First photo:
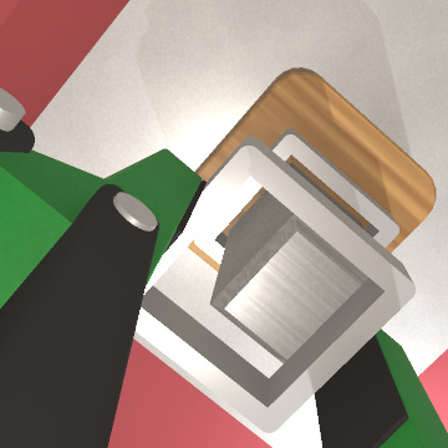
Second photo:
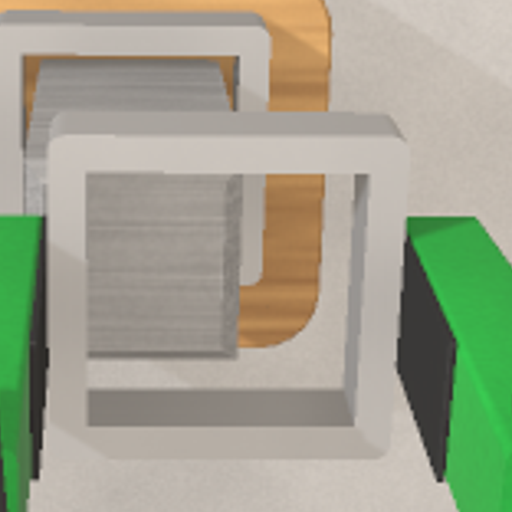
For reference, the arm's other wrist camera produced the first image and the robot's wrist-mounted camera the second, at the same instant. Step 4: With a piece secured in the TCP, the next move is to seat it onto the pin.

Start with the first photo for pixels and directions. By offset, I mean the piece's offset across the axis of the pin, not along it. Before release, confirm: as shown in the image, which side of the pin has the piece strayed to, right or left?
Left

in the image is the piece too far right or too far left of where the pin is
too far left

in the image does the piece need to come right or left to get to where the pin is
right

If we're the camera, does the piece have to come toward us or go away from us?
away from us
